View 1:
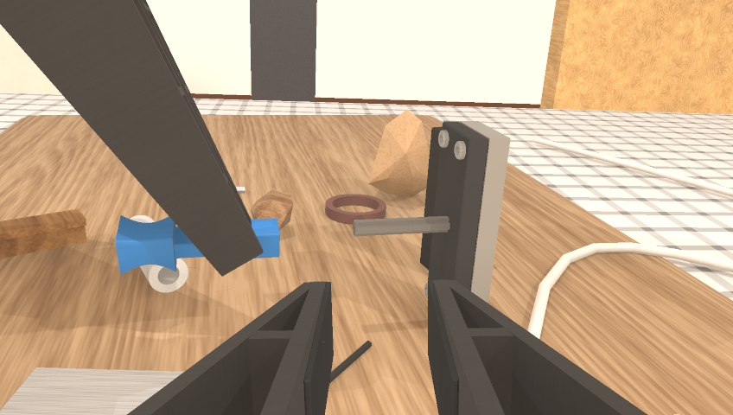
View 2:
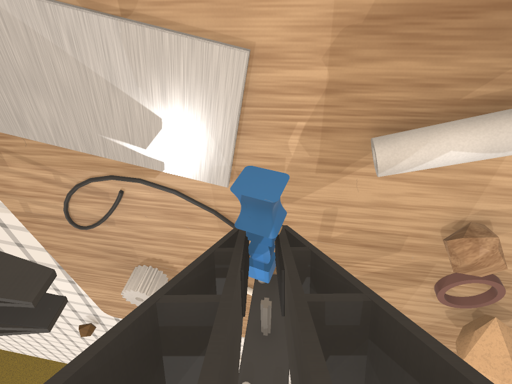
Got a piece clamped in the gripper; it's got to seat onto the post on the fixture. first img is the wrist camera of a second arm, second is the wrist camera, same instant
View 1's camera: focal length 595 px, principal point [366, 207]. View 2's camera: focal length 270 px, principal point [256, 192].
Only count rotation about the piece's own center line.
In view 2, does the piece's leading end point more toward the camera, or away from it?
Away
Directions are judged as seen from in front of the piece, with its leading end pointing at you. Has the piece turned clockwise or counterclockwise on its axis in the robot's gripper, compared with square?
Counterclockwise
